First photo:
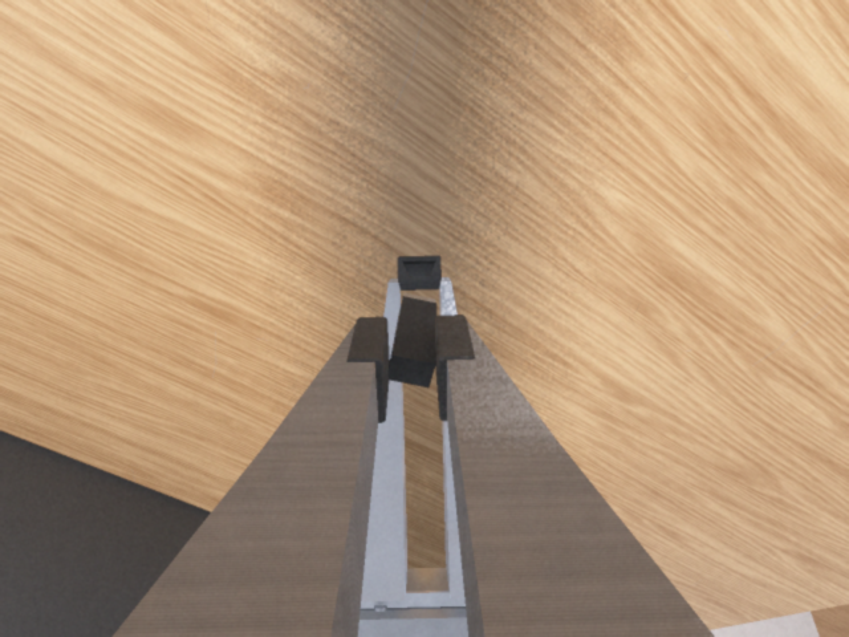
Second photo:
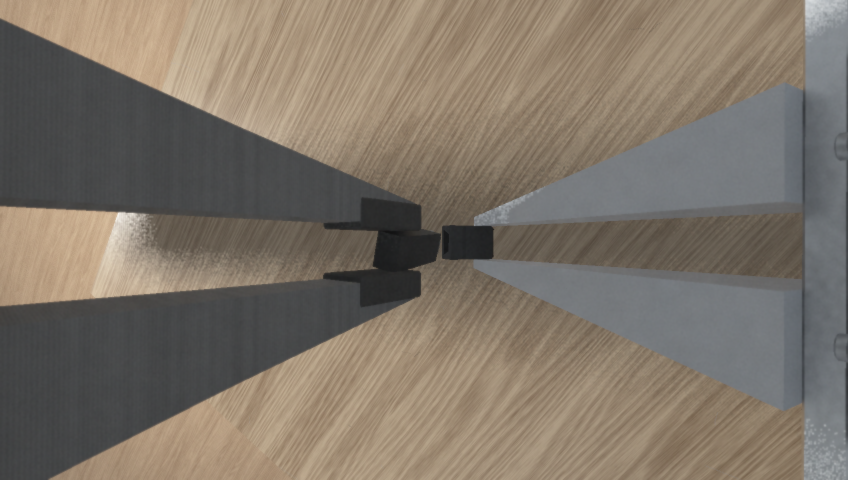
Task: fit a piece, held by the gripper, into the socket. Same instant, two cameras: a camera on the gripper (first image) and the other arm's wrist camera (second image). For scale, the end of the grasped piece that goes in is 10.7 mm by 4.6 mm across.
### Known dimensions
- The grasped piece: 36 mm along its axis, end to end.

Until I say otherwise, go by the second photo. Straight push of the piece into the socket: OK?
Not yet. Swing the piece's back end 4° up in the image and 39° away from the camera, pivoting on its leading end. Turn it 15° counterclockwise, as seen from its back end. Move the piece 0.7 mm up in the image and 13.3 mm away from the camera. Then push it straight in.
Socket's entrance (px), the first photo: [419, 268]
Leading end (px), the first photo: [418, 301]
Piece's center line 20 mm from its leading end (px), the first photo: [414, 336]
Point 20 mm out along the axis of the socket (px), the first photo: [419, 256]
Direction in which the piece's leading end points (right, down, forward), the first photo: [0.06, -0.56, 0.83]
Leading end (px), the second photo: [435, 244]
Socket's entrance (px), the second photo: [445, 242]
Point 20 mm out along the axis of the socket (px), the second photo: [405, 242]
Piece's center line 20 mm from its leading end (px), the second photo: [411, 247]
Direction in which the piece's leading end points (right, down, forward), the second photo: [0.46, -0.06, 0.89]
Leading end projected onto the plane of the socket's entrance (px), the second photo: [460, 244]
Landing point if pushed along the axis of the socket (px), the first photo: [418, 305]
